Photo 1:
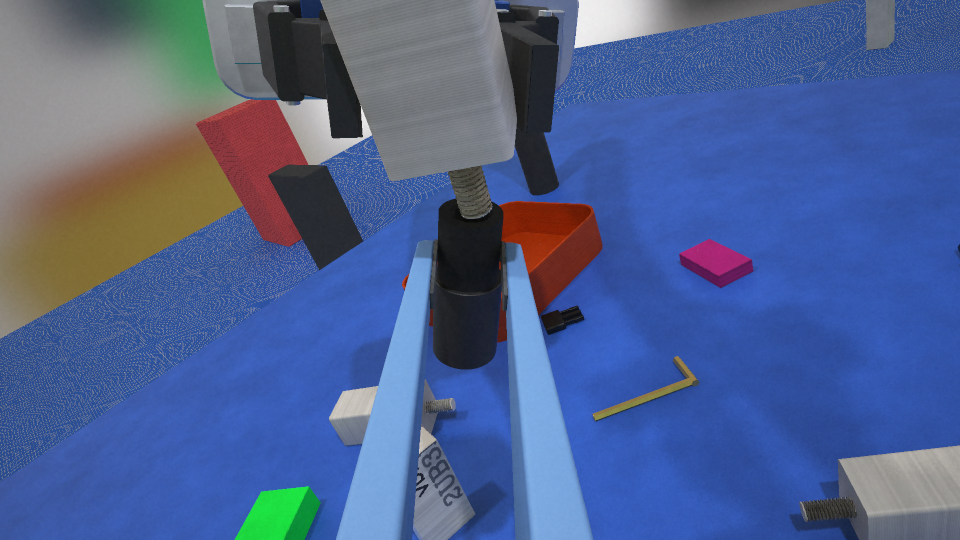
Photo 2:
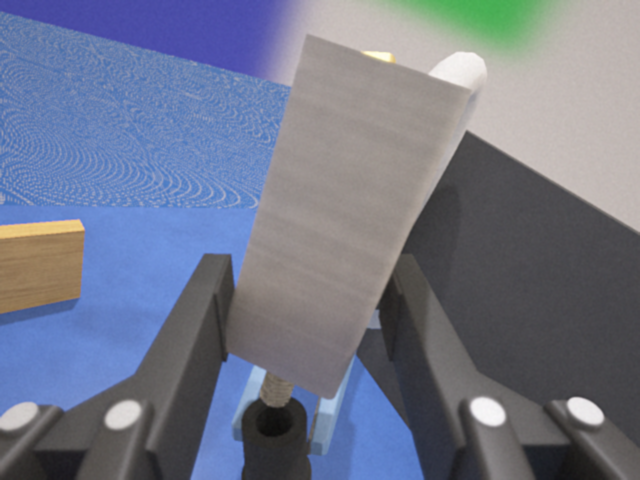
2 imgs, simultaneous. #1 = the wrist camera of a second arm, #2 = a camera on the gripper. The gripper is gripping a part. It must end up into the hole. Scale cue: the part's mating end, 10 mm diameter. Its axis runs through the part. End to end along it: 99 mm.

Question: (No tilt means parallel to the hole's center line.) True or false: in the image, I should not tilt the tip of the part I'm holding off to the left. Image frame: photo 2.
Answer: True

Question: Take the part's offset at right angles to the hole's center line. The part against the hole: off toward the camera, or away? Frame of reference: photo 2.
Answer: away

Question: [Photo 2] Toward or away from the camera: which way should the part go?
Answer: Toward the camera
